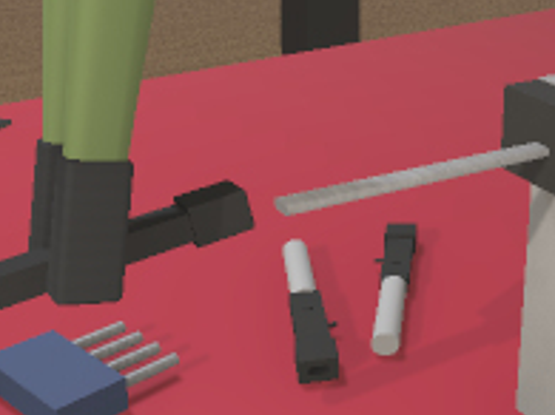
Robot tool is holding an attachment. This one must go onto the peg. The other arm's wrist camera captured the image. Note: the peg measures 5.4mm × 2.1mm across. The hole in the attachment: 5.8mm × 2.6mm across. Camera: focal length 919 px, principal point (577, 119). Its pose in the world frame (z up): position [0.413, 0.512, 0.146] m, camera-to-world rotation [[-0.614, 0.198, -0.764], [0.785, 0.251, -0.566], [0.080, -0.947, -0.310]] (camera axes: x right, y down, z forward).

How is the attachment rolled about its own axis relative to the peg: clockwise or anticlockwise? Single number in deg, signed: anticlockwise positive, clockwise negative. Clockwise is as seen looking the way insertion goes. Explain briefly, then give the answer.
Across its leading end, its midline runs from (236, 183) to (247, 222)
Matched to the peg, that would run from (237, 184) to (246, 220)
So it's rolled about 11° anticlockwise
Final answer: 11
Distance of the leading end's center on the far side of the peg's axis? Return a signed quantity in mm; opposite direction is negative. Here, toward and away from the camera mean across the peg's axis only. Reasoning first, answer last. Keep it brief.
Leading end at (242, 203), peg at (281, 206)
Gap along the axis ≈ 4.6 mm
Pushed straight on, it lands at (267, 197)
Its miss has a component of 11.2 px further from the camera
Scale that way ≈ 2.22 px/mm
Offset = 11.2 / 2.22 = 5.0 mm
Final answer: 5.0
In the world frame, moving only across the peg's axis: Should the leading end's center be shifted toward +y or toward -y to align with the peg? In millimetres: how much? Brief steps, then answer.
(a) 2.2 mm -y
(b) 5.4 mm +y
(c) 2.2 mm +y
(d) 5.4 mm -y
Move toward the bottom of the picture ≈ 2.1 mm, along [0.08, 0.42, -0.90]
Move further from the camera ≈ -5.1 mm, along [-0.16, -0.89, -0.43]
y: 2.1 × 0.42 + -5.1 × -0.89 = 5.4 mm
Final answer: b
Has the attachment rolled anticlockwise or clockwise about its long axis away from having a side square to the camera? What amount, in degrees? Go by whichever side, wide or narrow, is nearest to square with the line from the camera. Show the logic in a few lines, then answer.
Across its leading end, its midline runs from (236, 183) to (247, 222)
Square to the camera, that would run from (235, 183) to (249, 222)
So it's rolled about 16° clockwise
Final answer: 16 deg clockwise
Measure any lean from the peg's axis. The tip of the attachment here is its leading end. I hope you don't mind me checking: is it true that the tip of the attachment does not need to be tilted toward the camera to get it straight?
Yes
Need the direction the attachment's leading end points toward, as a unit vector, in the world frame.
[-0.95, 0.25, 0.17]
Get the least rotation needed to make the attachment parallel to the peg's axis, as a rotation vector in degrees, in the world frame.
[-2, -10, 4]
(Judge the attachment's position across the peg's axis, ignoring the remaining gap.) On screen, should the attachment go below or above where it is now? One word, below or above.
below
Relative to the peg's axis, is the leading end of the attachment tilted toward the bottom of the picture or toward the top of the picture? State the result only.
up
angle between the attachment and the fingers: 110 deg
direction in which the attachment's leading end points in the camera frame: [0.79, -0.29, 0.54]
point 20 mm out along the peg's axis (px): (161, 233)
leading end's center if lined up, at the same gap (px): (255, 212)
